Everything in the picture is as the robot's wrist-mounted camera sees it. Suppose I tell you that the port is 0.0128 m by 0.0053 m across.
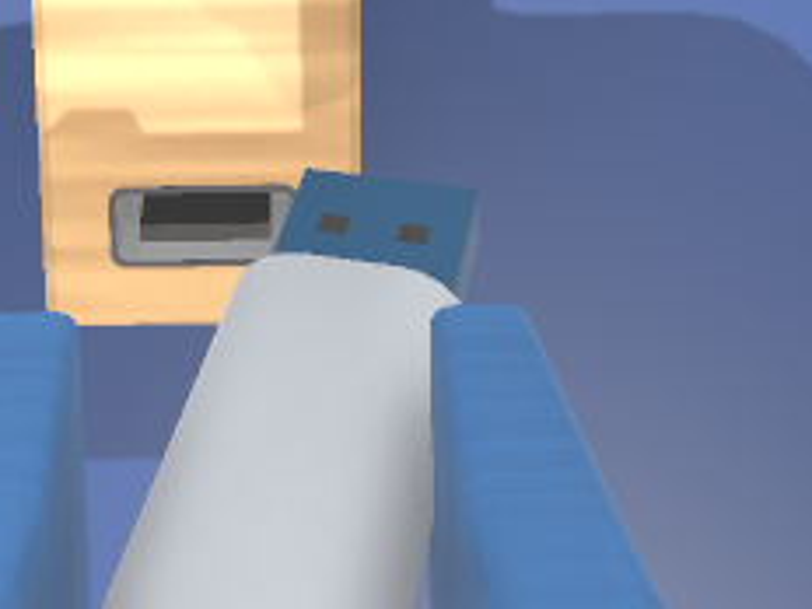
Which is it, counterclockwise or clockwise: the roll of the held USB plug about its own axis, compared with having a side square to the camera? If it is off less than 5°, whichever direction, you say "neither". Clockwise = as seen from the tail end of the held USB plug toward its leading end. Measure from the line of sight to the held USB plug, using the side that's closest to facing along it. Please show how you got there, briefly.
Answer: Across its leading end, its midline runs from (306, 192) to (478, 214)
Square to the camera, that would run from (308, 173) to (475, 233)
So it's rolled about 15° counterclockwise
Answer: Counterclockwise

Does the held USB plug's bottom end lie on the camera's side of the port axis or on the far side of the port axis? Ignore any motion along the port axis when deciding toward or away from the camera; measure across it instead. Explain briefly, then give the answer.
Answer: Leading end at (391, 203), port at (204, 226)
Gap along the axis ≈ 7.3 mm
Pushed straight in, it lands at (385, 158)
Its miss has a component of 62.1 px towards the camera
Scale that way ≈ 12.8 px/mm
Offset = 62.1 / 12.8 = 4.9 mm
Answer: Camera's side

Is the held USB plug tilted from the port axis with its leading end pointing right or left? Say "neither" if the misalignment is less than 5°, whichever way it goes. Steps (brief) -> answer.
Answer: Leading end at (391, 203)
30 mm back along its center line: (281, 542)
If it were straight, that would be at (428, 456)
The difference has a component of 148.7 px left
At about 18.67 px/mm, that's 148.7 / 18.67 = 8.0 mm
Its tail end leans asin(8.0 / 30) = 15° that way, so its leading end points right
Answer: Right

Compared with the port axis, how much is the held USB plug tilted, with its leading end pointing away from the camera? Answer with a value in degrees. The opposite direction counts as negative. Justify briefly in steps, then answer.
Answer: Leading end at (391, 203)
30 mm back along its center line: (281, 542)
If it were straight, that would be at (428, 456)
The difference has a component of 101.5 px away from the camera
At about 16.66 px/mm, that's 101.5 / 16.66 = 6.1 mm
Its tail end leans asin(6.1 / 30) = 12° that way, so its leading end points towards the camera
Answer: -12
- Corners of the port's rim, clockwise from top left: (115, 194), (291, 191), (292, 257), (118, 261)
